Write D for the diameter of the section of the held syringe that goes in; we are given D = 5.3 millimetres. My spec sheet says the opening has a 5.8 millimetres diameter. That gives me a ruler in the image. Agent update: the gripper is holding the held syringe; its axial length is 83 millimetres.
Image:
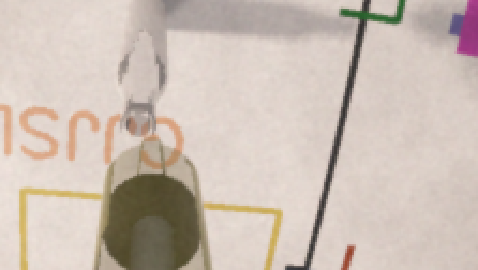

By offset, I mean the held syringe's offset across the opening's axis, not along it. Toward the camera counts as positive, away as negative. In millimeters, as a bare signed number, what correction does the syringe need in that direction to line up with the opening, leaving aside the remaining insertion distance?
-6.0

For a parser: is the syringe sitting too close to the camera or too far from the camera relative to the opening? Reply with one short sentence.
It is too close to the camera.

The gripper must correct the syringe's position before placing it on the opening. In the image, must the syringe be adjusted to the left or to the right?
To the left
